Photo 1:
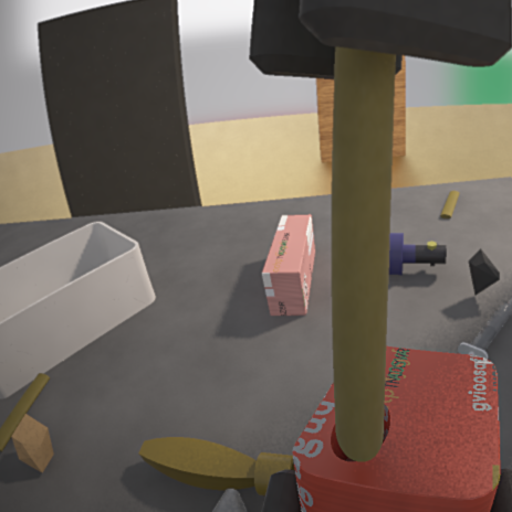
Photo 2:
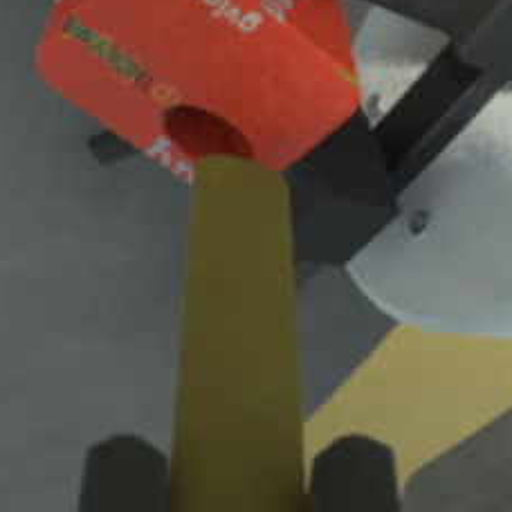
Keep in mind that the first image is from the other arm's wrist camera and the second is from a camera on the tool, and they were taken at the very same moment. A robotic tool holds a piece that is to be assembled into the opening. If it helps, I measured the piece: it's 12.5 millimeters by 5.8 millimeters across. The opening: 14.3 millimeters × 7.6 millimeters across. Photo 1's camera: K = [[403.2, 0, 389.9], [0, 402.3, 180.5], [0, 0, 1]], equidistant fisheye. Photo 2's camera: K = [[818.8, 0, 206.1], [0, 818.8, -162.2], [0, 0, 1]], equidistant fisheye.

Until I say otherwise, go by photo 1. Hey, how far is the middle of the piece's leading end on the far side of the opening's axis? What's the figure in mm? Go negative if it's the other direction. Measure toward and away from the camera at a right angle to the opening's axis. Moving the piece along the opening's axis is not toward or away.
-4.8

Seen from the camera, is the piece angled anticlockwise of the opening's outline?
Yes

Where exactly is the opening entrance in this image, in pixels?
(361, 427)

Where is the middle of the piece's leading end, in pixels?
(359, 427)

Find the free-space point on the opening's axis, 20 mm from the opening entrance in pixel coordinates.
(362, 300)

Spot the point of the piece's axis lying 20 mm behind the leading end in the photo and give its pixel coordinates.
(359, 280)

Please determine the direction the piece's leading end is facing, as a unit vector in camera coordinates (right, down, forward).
[-0.03, 0.99, 0.12]

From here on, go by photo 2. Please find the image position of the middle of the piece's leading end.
(241, 177)

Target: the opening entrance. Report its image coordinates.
(208, 139)

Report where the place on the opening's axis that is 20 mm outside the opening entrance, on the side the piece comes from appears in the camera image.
(202, 255)

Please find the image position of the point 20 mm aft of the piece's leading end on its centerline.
(241, 300)

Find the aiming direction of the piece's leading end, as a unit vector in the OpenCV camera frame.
[0.04, -0.32, 0.95]

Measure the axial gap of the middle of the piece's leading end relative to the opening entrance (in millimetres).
4.4 mm

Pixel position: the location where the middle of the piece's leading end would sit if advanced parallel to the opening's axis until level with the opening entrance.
(241, 154)

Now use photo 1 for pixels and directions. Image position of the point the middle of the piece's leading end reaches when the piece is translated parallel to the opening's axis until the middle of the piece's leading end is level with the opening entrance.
(359, 450)
